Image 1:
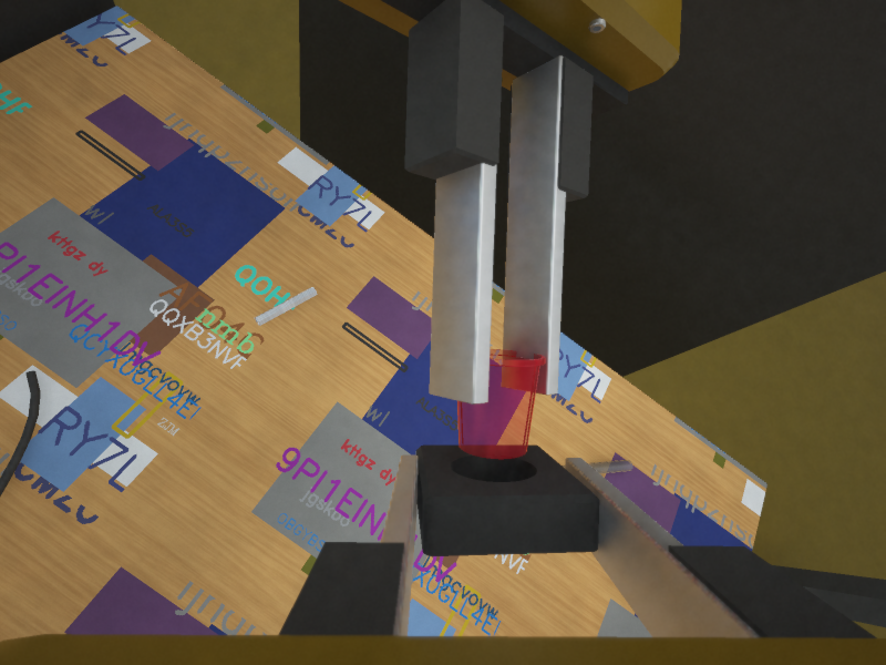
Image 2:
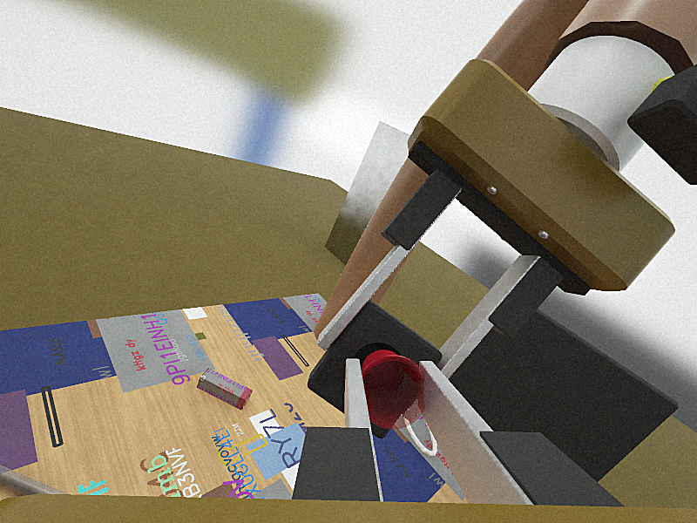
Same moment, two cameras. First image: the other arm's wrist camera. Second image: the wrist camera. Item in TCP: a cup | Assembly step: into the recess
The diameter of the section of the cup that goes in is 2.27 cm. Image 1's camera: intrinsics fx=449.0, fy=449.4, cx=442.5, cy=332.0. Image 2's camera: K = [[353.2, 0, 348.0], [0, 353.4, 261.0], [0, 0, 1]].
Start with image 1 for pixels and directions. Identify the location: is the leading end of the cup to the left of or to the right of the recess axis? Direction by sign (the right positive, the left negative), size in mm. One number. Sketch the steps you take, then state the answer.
Leading end at (492, 447), recess at (493, 467)
Gap along the axis ≈ 7.5 mm
Pushed straight in, it lands at (491, 469)
Its miss has a component of 1.2 px to the left
Scale that way ≈ 2.97 px/mm
Offset = 1.2 / 2.97 = 0.4 mm
=> -0.4
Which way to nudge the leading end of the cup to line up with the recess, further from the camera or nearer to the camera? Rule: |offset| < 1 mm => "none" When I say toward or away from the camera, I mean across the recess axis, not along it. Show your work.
Image 1: leading end at (492, 447), recess at (493, 467)
Image 2: leading end at (383, 372), recess at (377, 369)
Let g be the gap along the axis, d the offset away from image 1's camera, and s the offset to the right in image 1
s ≈ -0.4 mm
In image 1 it looks 6.4 mm out along the axis: 0.96 g + 0.3 d = 6.4
In image 2 it looks 2.4 mm across the axis (right is positive): -0.91 d - 0.42 s = 2.4
Solving: g = 7.4 mm, d = -2.5 mm
=> further
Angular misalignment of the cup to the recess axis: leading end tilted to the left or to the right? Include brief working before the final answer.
Leading end at (492, 447)
30 mm back along its center line: (497, 358)
If it were straight, that would be at (494, 358)
The difference has a component of 2.7 px to the right
At about 3.02 px/mm, that's 2.7 / 3.02 = 0.9 mm
Its back end leans asin(0.9 / 30) = 2° that way, so its leading end points to the left
=> left
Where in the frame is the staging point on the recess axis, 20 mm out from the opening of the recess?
(494, 408)
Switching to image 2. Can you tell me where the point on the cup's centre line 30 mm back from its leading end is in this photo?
(392, 391)
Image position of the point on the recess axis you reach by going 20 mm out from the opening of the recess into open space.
(381, 383)
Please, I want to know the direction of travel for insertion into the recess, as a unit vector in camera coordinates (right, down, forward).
[-0.02, -0.02, 1.00]
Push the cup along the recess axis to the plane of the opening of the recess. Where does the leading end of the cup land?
(381, 367)
